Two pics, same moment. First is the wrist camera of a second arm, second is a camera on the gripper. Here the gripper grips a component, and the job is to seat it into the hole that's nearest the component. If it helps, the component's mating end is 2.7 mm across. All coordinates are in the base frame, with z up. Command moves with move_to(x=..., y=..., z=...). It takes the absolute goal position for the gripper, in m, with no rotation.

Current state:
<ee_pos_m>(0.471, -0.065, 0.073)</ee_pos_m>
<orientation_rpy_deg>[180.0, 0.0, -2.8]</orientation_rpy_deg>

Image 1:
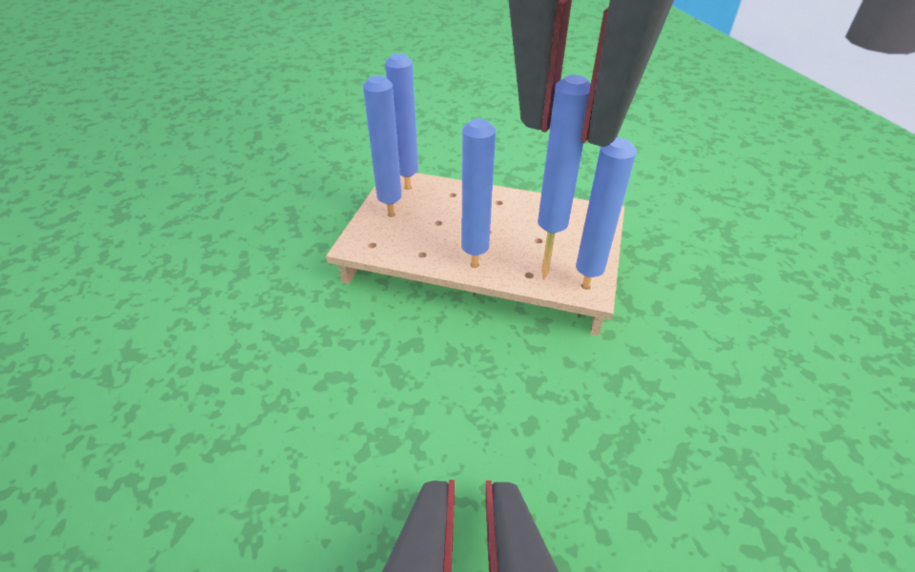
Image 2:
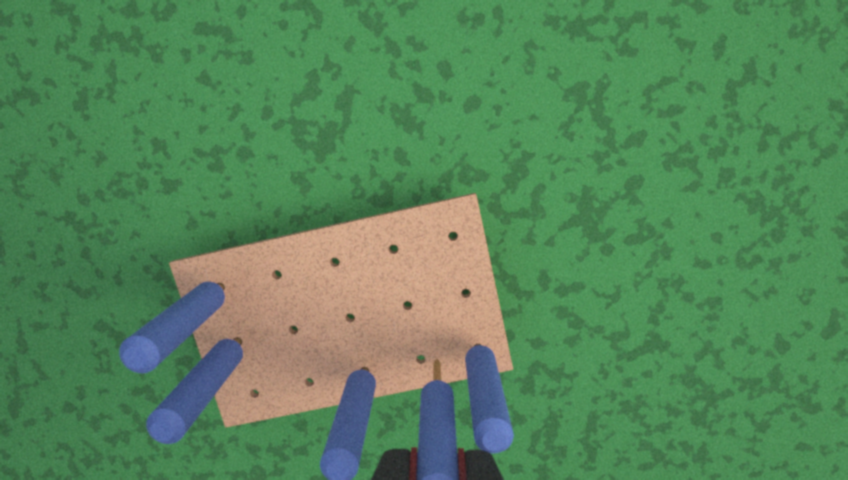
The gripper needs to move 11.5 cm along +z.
move_to(x=0.471, y=-0.065, z=0.188)
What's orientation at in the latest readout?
[180.0, 0.0, -2.8]
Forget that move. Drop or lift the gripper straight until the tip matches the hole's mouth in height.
move_to(x=0.471, y=-0.065, z=0.073)
